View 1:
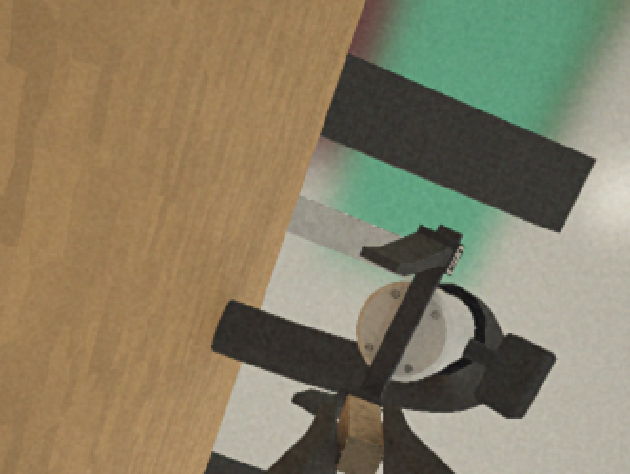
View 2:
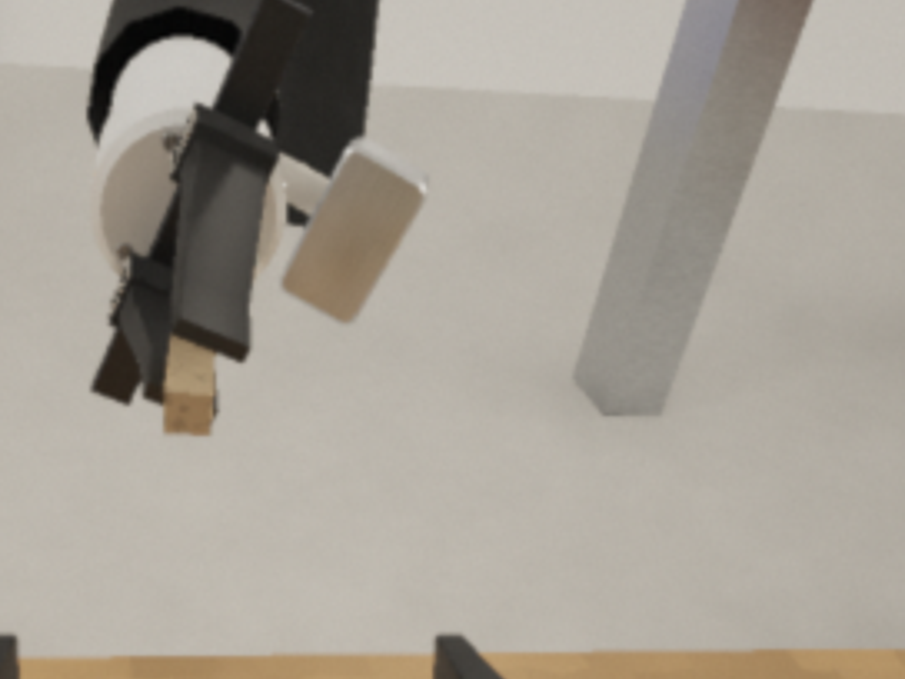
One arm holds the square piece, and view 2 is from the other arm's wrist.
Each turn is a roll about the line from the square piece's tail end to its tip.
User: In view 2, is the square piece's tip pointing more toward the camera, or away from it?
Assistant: toward

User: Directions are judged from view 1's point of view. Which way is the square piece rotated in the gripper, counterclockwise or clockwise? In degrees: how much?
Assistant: 21° clockwise

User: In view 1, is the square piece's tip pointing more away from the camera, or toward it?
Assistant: away
